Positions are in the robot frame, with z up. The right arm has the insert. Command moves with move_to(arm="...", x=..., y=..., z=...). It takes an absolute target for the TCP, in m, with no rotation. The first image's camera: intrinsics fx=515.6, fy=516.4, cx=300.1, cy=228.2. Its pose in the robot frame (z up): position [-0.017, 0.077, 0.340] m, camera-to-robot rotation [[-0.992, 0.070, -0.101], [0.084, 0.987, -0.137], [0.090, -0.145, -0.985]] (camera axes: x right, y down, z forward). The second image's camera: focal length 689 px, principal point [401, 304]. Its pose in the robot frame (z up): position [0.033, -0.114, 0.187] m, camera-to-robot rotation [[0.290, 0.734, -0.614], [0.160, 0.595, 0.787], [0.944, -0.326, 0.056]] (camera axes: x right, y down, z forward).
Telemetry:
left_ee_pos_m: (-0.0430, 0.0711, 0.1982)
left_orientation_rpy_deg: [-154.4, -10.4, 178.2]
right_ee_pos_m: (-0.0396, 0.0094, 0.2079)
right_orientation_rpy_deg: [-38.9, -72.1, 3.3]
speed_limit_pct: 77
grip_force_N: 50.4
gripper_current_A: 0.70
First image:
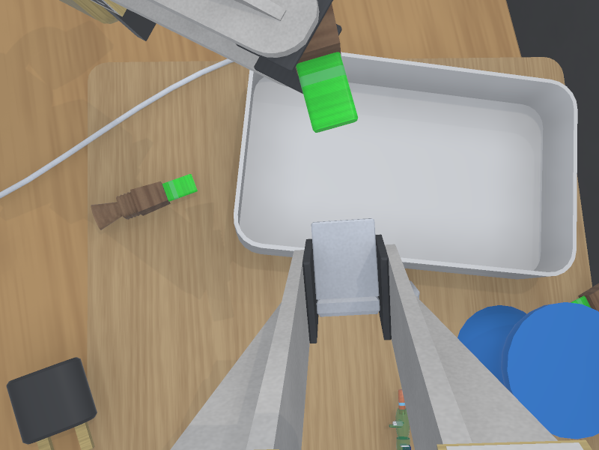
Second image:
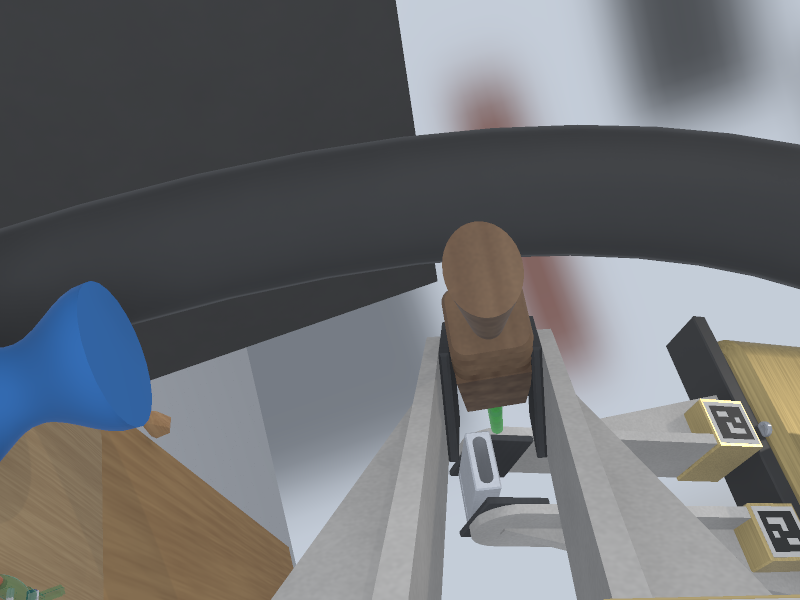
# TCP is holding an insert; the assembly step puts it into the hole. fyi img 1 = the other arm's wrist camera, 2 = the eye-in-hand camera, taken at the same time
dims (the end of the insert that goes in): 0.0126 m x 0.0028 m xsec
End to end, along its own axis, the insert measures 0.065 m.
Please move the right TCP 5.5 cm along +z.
move_to(arm="right", x=-0.0396, y=0.0094, z=0.2629)
